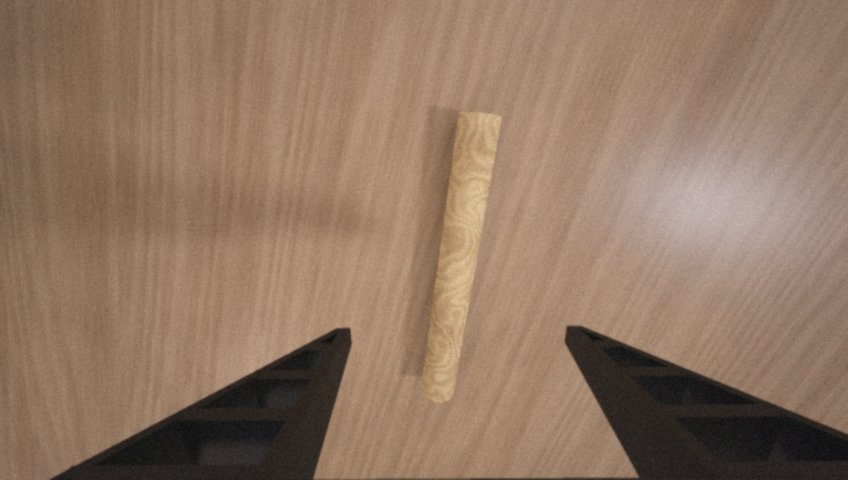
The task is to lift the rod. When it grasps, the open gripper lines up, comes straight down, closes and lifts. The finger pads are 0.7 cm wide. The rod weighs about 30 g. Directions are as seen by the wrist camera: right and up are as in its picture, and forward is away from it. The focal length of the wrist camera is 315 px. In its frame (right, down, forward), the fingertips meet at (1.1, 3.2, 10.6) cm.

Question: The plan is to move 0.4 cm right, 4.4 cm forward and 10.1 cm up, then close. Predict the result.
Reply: The fingers miss it, and close on air.

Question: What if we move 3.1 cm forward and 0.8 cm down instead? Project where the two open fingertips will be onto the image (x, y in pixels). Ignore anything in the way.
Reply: (367, 332) and (533, 331)

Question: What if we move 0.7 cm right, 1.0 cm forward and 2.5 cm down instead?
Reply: (377, 395) and (573, 393)

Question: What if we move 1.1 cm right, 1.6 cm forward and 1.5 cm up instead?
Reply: (389, 284) and (575, 281)

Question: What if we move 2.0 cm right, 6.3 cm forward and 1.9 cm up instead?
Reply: (416, 265) and (550, 264)

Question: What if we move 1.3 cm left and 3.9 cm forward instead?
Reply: (343, 310) and (499, 308)

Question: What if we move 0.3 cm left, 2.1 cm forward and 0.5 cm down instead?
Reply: (357, 333) and (535, 331)

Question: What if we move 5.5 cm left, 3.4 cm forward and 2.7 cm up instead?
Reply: (245, 252) and (406, 250)

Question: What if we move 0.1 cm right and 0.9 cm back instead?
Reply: (349, 344) and (582, 342)
